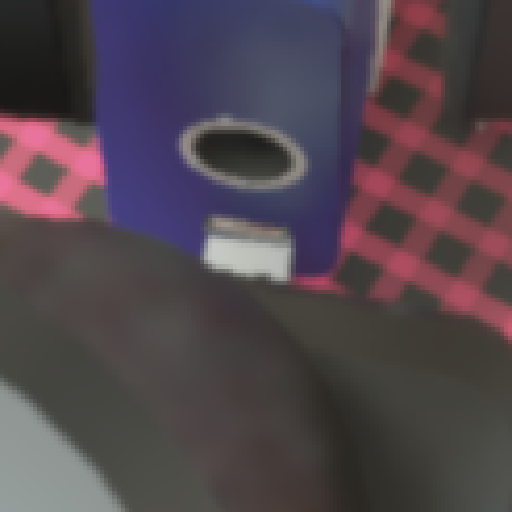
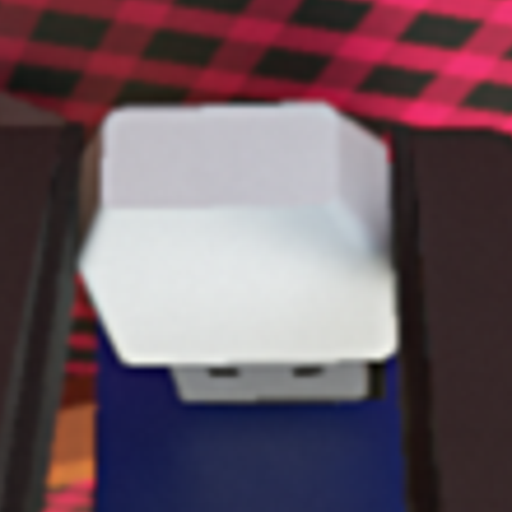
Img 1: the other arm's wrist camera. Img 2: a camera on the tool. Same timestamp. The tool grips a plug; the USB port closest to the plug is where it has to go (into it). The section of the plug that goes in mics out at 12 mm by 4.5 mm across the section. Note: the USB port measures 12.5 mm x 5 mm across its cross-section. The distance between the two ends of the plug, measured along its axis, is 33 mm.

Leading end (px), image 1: (249, 247)
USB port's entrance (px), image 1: (246, 229)
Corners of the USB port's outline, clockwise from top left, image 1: (203, 214), (288, 227), (288, 244), (204, 231)
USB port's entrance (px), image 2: (293, 367)
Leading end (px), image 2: (273, 367)
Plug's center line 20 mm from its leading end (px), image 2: (244, 253)
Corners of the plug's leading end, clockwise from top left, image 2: (183, 337), (364, 333), (365, 397), (182, 401)
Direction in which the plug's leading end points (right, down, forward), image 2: [0.07, 0.50, 0.86]
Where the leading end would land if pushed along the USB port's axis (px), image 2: (275, 384)
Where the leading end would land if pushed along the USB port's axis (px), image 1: (254, 226)
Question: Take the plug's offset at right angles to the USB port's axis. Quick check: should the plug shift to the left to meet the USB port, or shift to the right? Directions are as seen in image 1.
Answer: It should shift to the left.
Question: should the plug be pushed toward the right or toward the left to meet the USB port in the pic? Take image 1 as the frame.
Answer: toward the left
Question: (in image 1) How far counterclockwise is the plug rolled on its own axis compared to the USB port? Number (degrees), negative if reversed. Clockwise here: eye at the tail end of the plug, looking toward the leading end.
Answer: -1
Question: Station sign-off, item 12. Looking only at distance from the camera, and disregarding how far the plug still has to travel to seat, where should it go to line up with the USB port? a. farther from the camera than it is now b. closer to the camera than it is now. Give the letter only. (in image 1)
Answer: a
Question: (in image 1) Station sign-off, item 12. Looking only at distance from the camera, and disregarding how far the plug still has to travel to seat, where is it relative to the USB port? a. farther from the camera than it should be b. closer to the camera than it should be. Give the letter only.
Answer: b
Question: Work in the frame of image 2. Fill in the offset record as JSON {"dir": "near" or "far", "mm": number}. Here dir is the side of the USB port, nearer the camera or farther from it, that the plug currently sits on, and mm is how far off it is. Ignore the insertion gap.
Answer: {"dir": "near", "mm": 1.1}
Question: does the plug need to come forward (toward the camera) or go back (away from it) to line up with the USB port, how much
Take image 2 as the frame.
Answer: back, 1.1 mm
